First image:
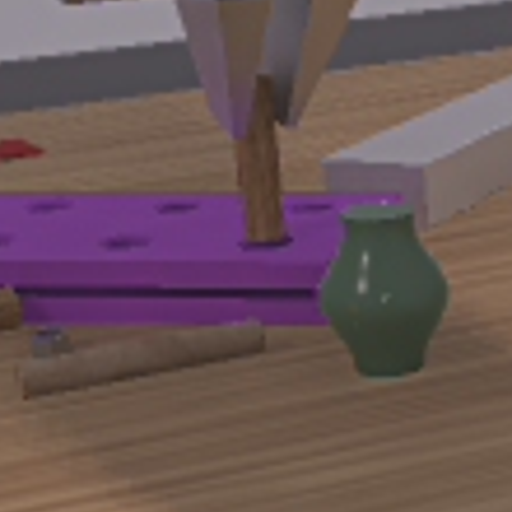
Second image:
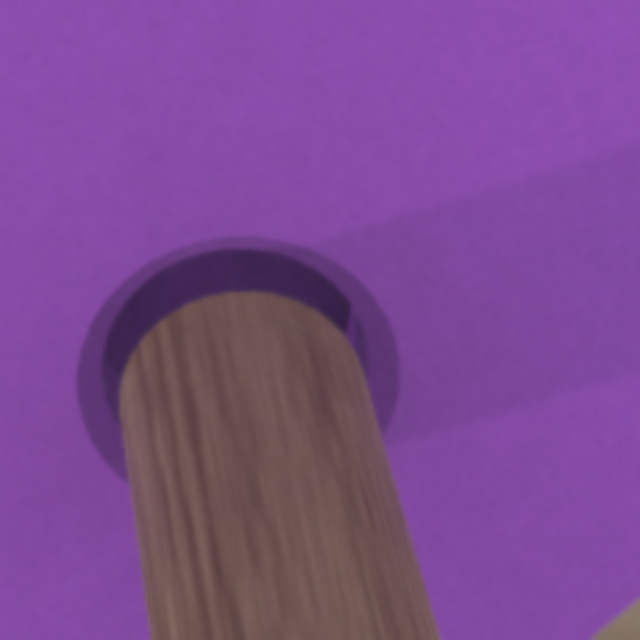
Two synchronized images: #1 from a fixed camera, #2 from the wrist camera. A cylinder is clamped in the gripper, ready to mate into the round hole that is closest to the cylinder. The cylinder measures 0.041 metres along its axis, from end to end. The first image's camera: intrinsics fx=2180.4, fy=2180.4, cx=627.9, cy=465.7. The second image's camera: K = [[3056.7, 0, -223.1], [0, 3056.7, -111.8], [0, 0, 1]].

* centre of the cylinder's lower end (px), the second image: (242, 400)
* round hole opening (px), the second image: (237, 380)
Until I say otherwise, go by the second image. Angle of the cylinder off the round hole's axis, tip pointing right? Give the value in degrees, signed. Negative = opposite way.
0
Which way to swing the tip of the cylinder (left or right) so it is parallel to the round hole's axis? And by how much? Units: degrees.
0 degrees
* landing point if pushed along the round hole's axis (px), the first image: (265, 242)
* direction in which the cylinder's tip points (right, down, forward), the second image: [0.04, -0.35, 0.94]
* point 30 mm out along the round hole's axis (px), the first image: (254, 126)
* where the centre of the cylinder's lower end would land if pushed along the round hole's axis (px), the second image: (237, 380)
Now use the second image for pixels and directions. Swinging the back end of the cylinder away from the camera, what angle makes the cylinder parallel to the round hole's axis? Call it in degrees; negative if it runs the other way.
0
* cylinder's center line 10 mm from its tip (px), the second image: (268, 523)
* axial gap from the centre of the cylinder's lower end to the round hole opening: 2 mm
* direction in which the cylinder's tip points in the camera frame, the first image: [0.04, 0.93, 0.35]
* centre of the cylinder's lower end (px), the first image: (265, 235)
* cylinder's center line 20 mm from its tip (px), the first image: (257, 158)
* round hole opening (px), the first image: (265, 242)
